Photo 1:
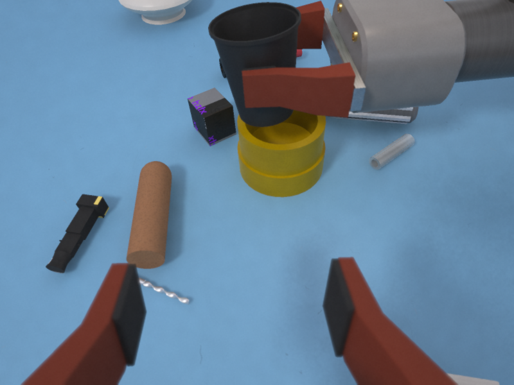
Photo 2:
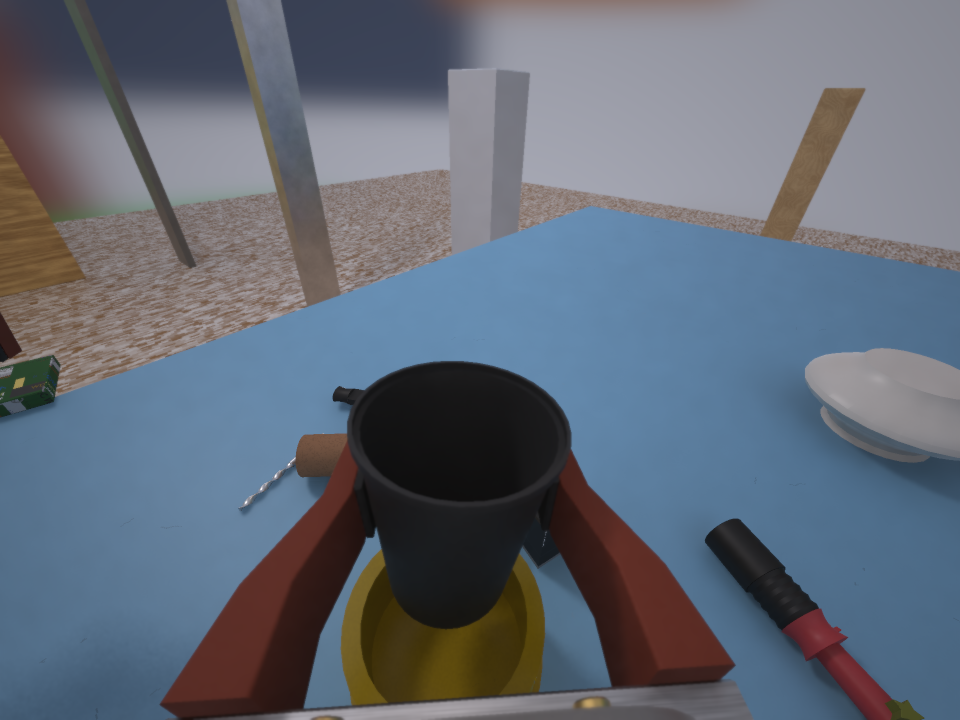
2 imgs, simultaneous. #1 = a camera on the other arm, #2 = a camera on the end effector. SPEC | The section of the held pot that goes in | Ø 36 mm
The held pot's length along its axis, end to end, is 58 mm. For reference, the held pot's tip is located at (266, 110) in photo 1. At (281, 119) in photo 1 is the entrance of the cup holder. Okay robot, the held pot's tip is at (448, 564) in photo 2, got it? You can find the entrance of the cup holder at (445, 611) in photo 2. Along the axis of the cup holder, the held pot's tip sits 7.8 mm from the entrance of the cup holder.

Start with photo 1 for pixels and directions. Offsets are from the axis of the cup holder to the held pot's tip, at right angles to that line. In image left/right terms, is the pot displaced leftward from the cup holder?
Yes
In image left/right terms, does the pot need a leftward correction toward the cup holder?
No
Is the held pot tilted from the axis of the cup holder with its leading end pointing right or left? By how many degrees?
Right, 5 degrees
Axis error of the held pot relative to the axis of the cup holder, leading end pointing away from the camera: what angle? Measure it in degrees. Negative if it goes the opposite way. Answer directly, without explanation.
-4
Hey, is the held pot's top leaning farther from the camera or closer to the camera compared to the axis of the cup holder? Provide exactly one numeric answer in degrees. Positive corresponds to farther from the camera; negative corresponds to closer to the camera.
4
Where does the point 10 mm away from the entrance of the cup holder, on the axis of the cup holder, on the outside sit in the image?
(281, 107)
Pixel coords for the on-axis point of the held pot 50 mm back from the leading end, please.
(256, 35)
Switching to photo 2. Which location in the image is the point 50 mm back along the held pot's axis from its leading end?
(459, 441)
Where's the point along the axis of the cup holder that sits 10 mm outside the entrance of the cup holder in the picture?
(444, 595)
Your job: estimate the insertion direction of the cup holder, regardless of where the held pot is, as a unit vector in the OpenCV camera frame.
[-0.02, 0.82, 0.57]
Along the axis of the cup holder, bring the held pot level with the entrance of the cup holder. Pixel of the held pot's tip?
(449, 576)
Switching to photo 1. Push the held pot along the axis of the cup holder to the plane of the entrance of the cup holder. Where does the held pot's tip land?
(266, 119)
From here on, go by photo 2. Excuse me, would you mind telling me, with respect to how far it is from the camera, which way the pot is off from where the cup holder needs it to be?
Too far from the camera
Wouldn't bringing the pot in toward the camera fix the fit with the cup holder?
Yes
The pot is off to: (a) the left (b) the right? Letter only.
b
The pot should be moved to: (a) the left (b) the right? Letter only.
a
